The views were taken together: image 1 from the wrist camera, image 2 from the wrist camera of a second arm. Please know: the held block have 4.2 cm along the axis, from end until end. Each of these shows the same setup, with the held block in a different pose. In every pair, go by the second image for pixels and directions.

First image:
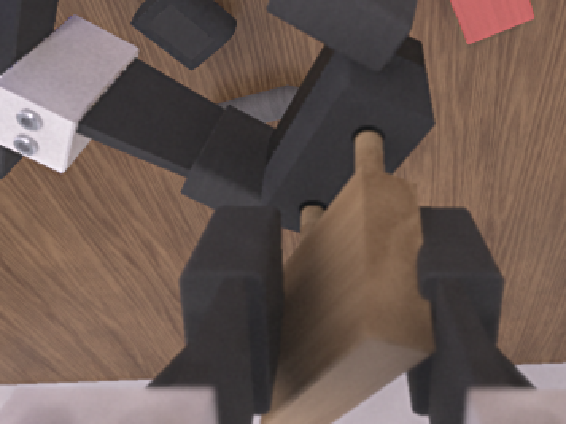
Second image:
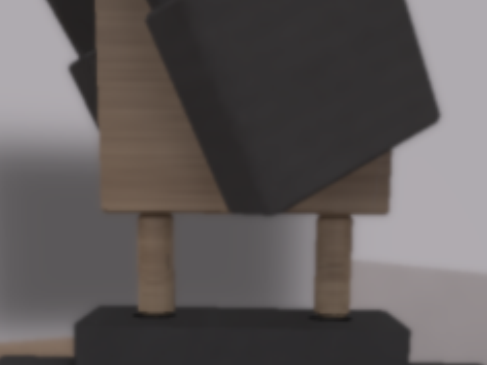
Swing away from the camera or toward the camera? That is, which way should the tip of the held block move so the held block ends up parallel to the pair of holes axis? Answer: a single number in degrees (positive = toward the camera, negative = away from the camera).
0
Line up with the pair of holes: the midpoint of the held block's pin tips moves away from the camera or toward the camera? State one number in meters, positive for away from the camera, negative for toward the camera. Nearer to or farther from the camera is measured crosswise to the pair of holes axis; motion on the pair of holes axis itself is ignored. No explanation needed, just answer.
-0.0002
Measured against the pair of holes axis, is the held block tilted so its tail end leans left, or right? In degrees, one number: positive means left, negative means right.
0
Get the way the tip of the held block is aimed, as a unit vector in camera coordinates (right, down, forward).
[-0.01, 0.98, 0.19]

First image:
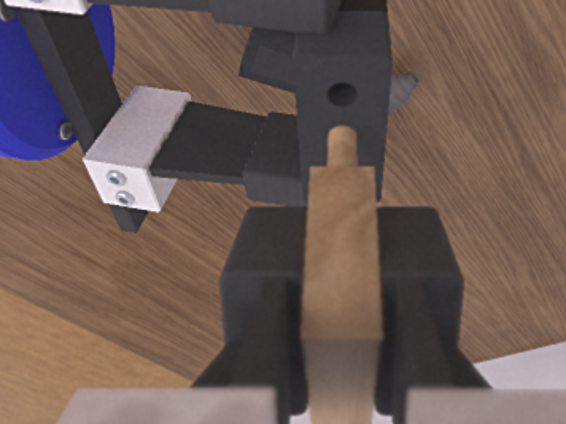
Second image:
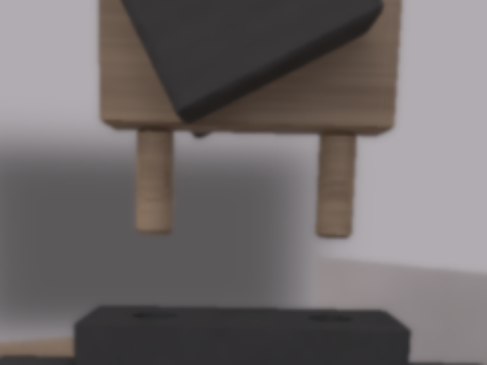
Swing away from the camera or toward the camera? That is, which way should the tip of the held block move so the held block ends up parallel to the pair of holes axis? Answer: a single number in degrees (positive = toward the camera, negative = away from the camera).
0
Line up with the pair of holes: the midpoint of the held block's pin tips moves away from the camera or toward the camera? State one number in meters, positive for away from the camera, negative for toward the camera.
0.0000
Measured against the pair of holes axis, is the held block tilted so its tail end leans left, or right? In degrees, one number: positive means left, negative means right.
0
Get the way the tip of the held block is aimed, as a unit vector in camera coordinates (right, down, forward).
[-0.02, 0.98, 0.19]

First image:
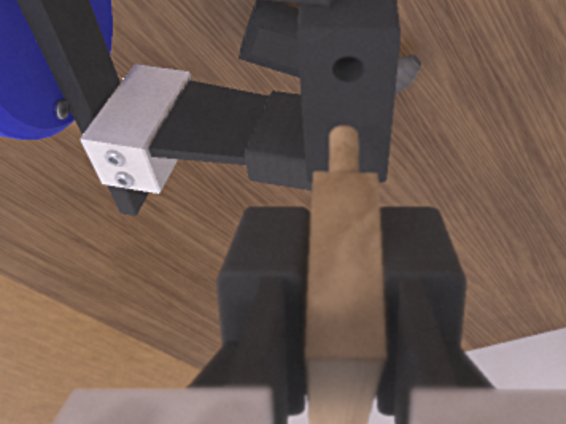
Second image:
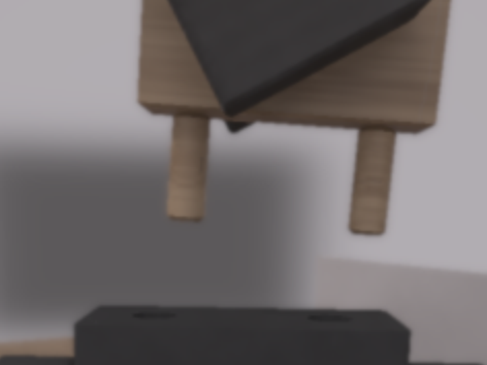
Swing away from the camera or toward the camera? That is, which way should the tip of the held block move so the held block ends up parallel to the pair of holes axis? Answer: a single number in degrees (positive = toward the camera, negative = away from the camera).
0
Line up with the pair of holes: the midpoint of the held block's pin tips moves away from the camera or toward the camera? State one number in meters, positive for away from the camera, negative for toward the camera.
+0.0011
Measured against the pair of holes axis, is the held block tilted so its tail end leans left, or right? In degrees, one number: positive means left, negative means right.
-3
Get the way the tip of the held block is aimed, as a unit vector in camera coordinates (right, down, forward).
[-0.08, 0.98, 0.19]

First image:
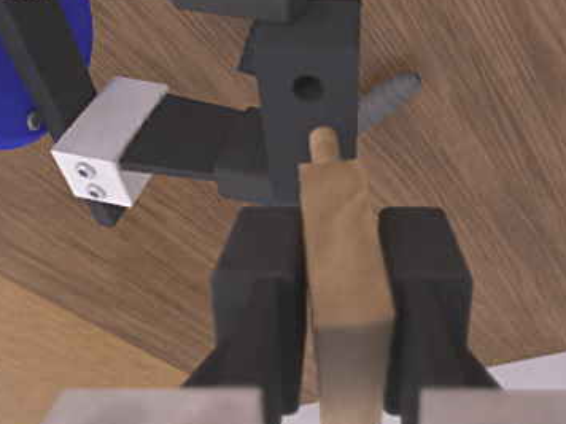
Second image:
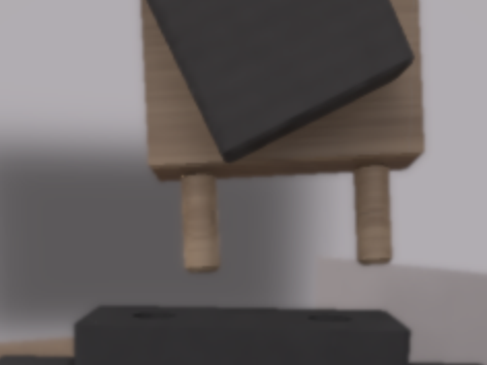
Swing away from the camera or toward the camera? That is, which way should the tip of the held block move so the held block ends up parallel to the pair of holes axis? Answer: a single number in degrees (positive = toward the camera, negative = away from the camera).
-9
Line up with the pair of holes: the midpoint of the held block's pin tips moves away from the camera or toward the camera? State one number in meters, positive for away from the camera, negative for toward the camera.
-0.0031
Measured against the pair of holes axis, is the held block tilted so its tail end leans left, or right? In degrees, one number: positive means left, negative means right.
+4
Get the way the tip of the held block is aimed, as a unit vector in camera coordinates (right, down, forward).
[0.05, 1.00, 0.03]
